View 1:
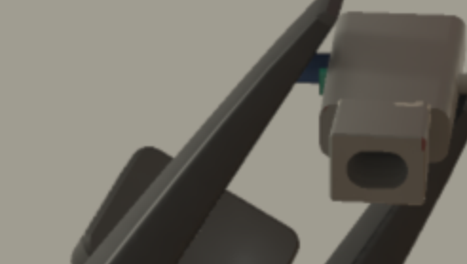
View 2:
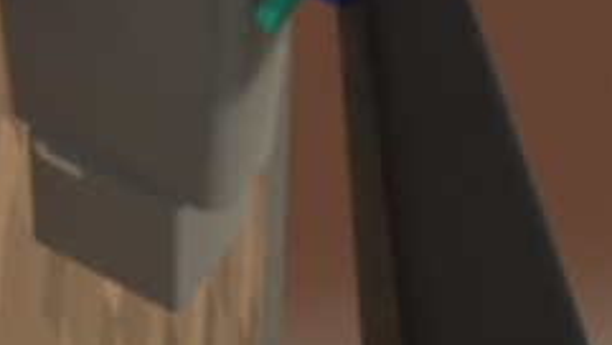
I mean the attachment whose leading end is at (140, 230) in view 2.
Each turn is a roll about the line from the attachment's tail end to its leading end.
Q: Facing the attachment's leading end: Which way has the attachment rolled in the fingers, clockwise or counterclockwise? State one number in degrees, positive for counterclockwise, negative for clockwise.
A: +32

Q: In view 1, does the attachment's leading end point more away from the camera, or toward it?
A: Toward
